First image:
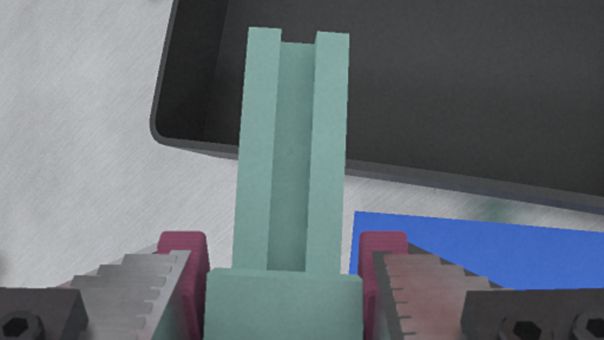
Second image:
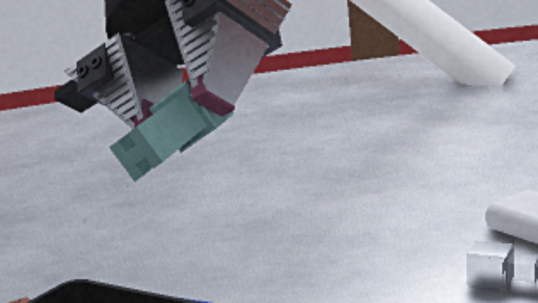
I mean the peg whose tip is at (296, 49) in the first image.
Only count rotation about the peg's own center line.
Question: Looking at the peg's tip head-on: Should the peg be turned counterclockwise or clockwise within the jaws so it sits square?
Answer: clockwise

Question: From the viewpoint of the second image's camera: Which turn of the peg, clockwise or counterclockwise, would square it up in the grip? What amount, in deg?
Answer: 5° clockwise

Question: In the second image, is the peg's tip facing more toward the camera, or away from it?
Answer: toward
